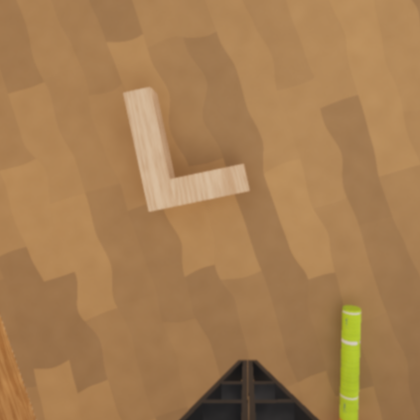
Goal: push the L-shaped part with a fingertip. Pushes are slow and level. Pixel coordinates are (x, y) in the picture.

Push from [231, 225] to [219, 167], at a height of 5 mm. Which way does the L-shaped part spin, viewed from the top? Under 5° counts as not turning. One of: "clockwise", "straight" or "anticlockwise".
anticlockwise

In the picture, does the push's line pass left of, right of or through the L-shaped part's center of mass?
Right of it

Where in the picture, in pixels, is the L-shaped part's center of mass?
[175, 164]

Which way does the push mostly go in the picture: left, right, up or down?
up
